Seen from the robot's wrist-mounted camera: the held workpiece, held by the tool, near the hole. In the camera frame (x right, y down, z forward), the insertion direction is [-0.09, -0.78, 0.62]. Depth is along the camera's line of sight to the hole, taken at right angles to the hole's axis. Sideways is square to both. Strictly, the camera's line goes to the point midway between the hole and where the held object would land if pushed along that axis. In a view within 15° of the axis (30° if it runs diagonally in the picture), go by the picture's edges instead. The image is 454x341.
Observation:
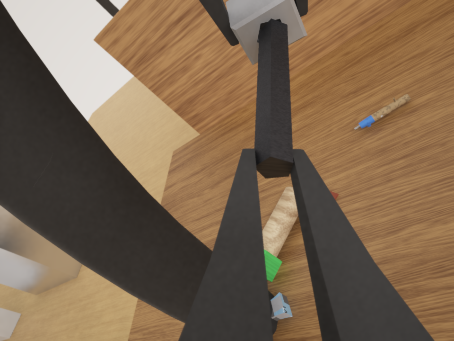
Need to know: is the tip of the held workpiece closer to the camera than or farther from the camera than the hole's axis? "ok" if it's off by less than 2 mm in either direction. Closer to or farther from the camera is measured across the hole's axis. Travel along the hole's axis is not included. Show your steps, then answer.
Leading end at (273, 32), hole at (271, 33)
Gap along the axis ≈ 1.6 mm
Pushed straight in, it lands at (273, 30)
Its miss has a component of 2.0 px closer to the camera
Scale that way ≈ 1.5 px/mm
Offset = 2.0 / 1.5 = 1.3 mm
So: ok
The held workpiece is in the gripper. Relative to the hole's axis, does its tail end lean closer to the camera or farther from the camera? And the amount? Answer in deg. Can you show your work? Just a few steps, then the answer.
If it were straight, the held workpiece would be seen about 30° from end-on
It's seen about 32° from end-on
Its tail end leans 32 - 30 = 2° farther from the camera, so its leading end points closer to the camera
So: 2° farther
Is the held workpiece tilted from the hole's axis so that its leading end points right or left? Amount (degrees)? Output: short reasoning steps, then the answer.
Leading end at (273, 32)
50 mm back along its center line: (274, 88)
If it were straight, that would be at (291, 81)
The difference has a component of 19.2 px left
At about 2.01 px/mm, that's 19.2 / 2.01 = 9.6 mm
Its tail end leans asin(9.6 / 50) = 11° that way, so its leading end points right
So: 11° right
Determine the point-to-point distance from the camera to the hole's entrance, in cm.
21.0 cm
